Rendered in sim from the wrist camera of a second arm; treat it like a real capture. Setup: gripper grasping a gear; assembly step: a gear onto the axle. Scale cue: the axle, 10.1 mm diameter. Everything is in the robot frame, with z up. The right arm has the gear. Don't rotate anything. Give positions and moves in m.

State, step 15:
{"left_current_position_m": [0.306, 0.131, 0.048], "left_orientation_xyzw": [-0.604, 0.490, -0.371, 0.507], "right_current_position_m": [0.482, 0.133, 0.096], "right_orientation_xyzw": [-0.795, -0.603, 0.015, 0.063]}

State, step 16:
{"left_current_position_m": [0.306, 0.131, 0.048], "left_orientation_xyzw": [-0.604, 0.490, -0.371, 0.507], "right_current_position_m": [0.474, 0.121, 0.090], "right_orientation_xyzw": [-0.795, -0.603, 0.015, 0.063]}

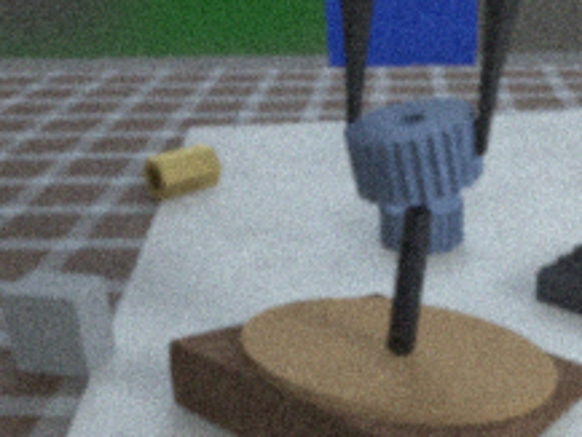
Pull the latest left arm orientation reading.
[-0.604, 0.490, -0.371, 0.507]

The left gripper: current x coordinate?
0.306 m

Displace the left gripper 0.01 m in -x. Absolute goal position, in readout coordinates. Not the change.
[0.296, 0.131, 0.048]
